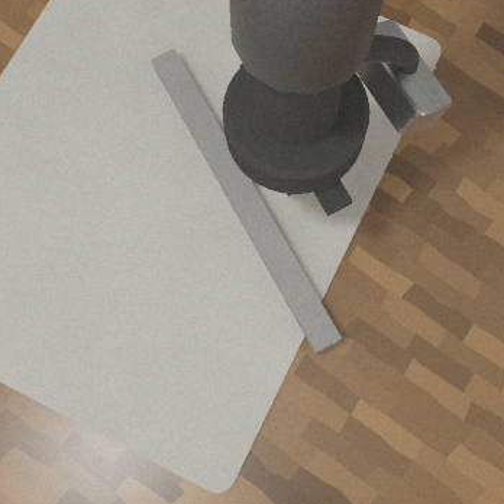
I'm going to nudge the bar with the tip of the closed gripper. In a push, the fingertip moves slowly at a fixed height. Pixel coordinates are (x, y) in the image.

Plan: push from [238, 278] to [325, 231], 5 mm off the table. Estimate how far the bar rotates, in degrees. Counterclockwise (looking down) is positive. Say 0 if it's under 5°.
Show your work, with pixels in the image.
In the image, it goes mostly right.
The center of mass is at [242, 195].
The push's line passes below the center of mass.
Pushing right, below the center of mass, turns it counterclockwise.
Answer: 23
